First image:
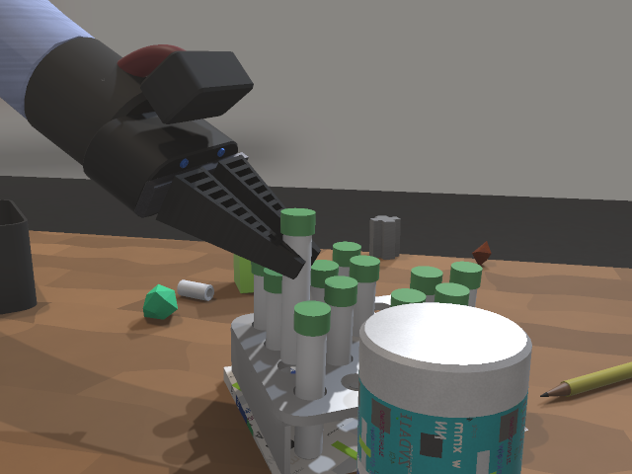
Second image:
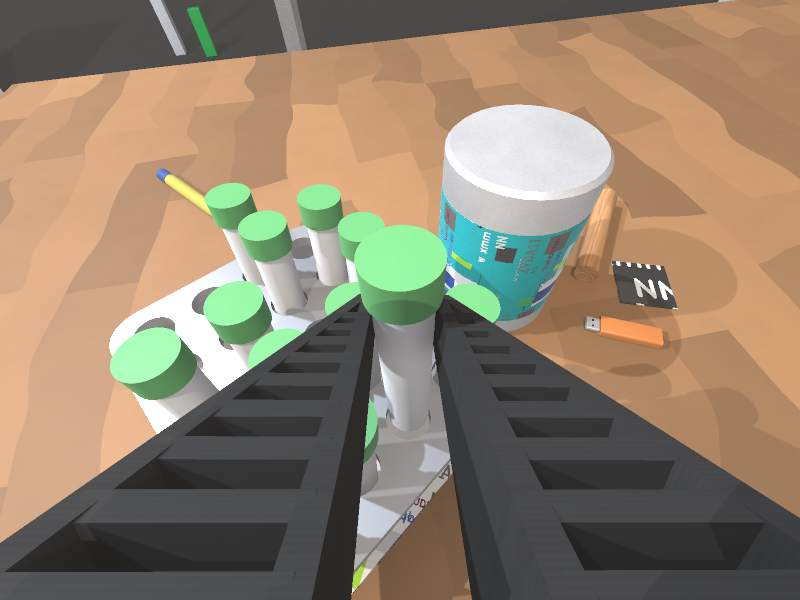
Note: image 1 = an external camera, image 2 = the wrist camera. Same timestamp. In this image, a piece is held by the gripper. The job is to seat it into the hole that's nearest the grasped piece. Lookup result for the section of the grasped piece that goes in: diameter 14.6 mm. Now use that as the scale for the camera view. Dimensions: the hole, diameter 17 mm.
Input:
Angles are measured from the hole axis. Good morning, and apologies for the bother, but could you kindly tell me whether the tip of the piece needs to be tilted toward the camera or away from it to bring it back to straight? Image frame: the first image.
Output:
Away

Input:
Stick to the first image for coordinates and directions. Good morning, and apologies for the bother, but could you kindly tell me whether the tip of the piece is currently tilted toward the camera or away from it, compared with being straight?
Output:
Toward
